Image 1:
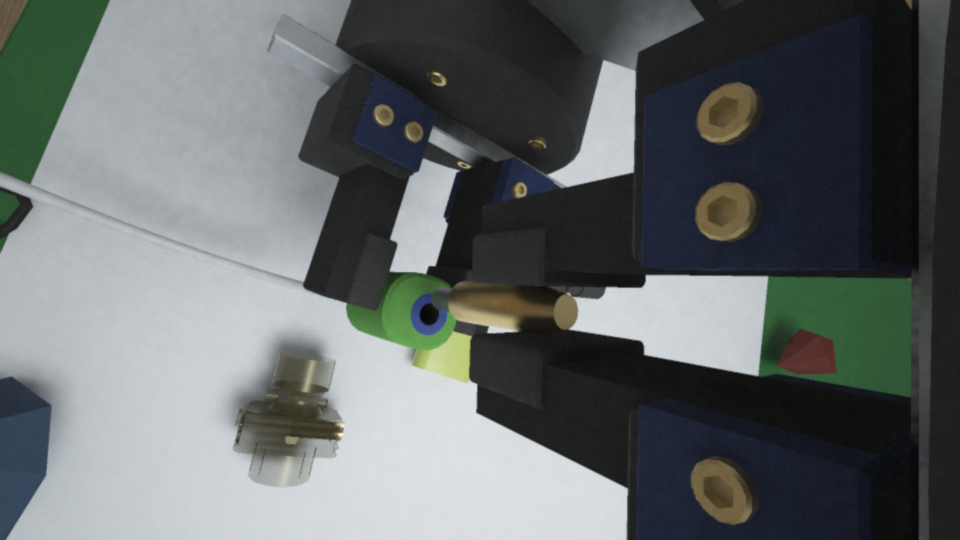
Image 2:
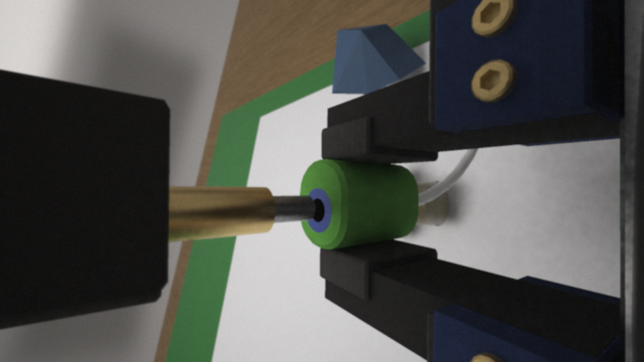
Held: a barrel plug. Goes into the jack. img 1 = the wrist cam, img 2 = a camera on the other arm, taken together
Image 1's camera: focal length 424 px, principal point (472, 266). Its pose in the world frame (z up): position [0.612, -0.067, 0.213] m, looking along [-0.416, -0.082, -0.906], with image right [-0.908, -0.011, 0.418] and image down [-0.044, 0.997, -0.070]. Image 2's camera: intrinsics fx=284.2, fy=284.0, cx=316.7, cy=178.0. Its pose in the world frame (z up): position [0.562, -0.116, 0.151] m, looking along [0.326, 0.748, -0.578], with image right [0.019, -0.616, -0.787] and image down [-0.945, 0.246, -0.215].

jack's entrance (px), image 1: (429, 314)
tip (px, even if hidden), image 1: (439, 298)
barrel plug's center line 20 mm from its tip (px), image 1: (489, 303)
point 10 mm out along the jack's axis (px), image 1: (450, 317)
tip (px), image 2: (310, 207)
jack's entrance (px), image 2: (317, 210)
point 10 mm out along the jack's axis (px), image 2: (281, 212)
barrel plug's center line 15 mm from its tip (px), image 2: (245, 210)
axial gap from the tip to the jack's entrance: 5 mm
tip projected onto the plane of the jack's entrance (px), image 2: (328, 206)
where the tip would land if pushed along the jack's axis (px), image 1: (429, 297)
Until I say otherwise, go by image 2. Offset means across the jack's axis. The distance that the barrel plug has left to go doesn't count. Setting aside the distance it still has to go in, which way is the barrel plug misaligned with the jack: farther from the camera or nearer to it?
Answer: Nearer
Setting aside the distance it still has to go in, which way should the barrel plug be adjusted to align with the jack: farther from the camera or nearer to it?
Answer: Farther
